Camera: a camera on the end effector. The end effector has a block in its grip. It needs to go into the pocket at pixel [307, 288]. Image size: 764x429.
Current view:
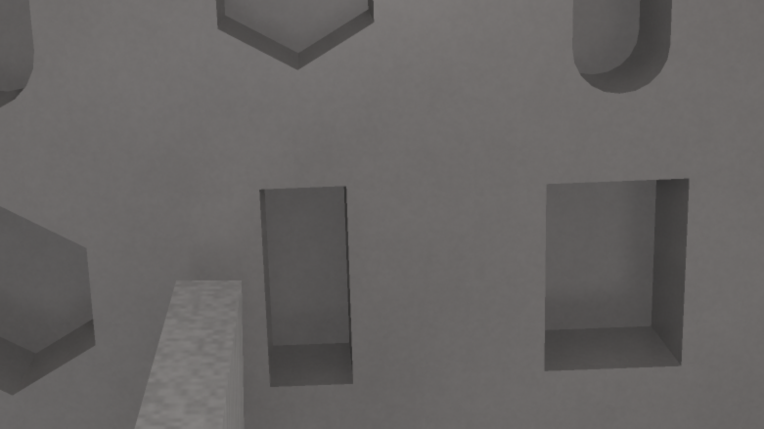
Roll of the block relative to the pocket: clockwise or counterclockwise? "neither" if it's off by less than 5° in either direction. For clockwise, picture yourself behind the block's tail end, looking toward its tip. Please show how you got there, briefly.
Across its tip, its midline runs from [179, 368] to [243, 368]
Matched to the pocket, that would run from [179, 369] to [243, 367]
So it's rolled about 2° clockwise
Final answer: neither
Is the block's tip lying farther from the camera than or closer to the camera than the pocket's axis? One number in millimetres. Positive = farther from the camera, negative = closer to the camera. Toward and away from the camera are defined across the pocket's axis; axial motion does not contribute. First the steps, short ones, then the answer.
Tip at [211, 368], pocket at [307, 288]
Gap along the axis ≈ 5.3 mm
Pushed straight in, it lands at [214, 350]
Its miss has a component of 69.8 px farther from the camera
Scale that way ≈ 7.63 px/mm
Offset = 69.8 / 7.63 = 9.1 mm
Final answer: 9.1
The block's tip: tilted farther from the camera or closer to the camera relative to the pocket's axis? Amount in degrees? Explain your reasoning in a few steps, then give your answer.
Tip at [211, 368]
10 mm back along its center line: [204, 410]
If it were straight, that would be at [203, 408]
The difference has a component of 2.4 px farther from the camera
At about 8.3 px/mm, that's 2.4 / 8.3 = 0.3 mm
Its tail end leans asin(0.3 / 10) = 2° that way, so its tip points closer to the camera
Final answer: 2° closer
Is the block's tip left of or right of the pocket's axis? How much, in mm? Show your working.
Tip at [211, 368], pocket at [307, 288]
Gap along the axis ≈ 5.3 mm
Pushed straight in, it lands at [214, 350]
Its miss has a component of 85.9 px left
Scale that way ≈ 8.18 px/mm
Offset = 85.9 / 8.18 = 10.5 mm
Final answer: 10.5 mm left
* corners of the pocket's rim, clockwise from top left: [259, 189], [346, 185], [353, 383], [269, 387]
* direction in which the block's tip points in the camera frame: [0.00, -0.27, 0.96]
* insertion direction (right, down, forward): [0.00, -0.24, 0.97]
